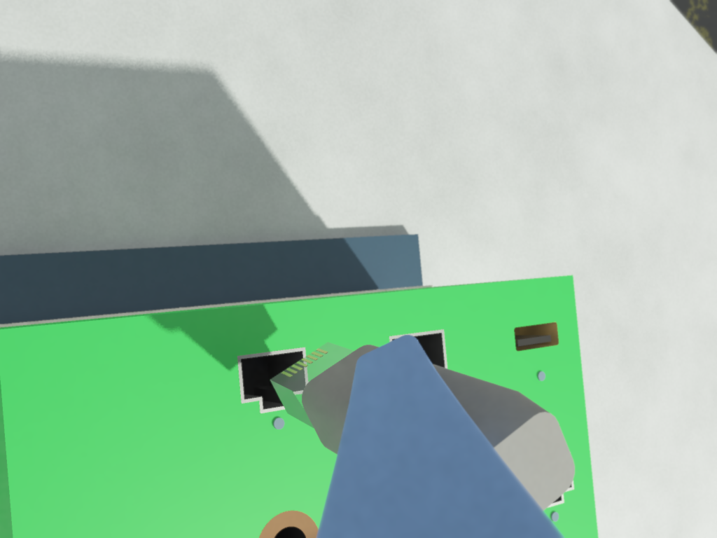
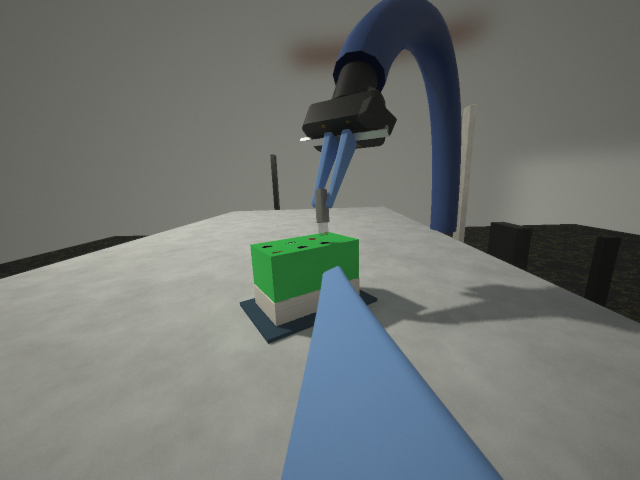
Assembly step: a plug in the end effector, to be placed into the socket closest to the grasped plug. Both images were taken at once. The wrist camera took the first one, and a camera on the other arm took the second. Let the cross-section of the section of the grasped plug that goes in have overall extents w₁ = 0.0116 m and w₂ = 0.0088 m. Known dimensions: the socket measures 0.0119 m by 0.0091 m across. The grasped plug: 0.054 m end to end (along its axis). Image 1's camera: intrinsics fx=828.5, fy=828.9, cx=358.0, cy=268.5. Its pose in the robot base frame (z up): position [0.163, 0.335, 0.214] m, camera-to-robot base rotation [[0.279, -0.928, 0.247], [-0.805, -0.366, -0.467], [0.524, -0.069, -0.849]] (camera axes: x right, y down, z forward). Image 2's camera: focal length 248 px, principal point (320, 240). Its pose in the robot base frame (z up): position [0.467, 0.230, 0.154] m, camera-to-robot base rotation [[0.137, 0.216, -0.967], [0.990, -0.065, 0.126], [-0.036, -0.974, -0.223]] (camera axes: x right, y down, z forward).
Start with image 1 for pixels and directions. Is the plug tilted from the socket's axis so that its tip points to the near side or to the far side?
far side
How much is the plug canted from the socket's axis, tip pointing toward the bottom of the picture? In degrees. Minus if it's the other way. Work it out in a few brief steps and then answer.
Tip at (307, 377)
50 mm back along its center line: (499, 463)
If it were straight, that would be at (516, 395)
The difference has a component of 68.6 px toward the bottom of the picture
At about 9.07 px/mm, that's 68.6 / 9.07 = 7.6 mm
Its back end leans asin(7.6 / 50) = 9° that way, so its tip points toward the top of the picture
Answer: -9
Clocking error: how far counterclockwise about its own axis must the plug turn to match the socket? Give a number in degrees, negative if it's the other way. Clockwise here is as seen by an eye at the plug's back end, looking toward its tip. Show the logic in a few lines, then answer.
Across its tip, its midline runs from (278, 396) to (335, 358)
Matched to the socket, that would run from (274, 381) to (338, 372)
So it's rolled about 26° counterclockwise
Answer: -26
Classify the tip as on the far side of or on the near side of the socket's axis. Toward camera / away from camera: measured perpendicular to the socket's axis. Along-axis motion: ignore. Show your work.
Image 1: tip at (307, 377), socket at (274, 374)
Image 2: tip at (323, 235), socket at (325, 243)
Let g be the gap along the axis, d the offset away from image 1's camera, and s the offset downward in image 1
s ≈ -0.1 mm
In image 1 it looks 5.4 mm out along the axis: 0.44 g + 0.9 d = 5.4
In image 2 it looks 9.5 mm out along the axis: 0.97 g - 0.09 d + 0.22 s = 9.5
Solving: g = 9.9 mm, d = 1.1 mm
Answer: far side
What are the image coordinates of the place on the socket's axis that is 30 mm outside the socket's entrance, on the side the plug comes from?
(366, 383)
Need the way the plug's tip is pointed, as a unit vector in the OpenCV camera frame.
[-0.48, -0.08, 0.87]
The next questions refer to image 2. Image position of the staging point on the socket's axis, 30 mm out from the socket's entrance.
(324, 218)
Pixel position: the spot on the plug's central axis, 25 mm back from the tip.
(322, 214)
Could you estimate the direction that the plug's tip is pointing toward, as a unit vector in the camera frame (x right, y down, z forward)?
[0.06, 1.00, 0.07]
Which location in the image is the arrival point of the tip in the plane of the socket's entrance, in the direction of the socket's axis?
(324, 243)
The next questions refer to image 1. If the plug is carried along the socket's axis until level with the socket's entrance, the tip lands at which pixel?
(280, 374)
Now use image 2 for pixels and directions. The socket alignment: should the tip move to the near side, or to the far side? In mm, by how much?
far side, 0.5 mm
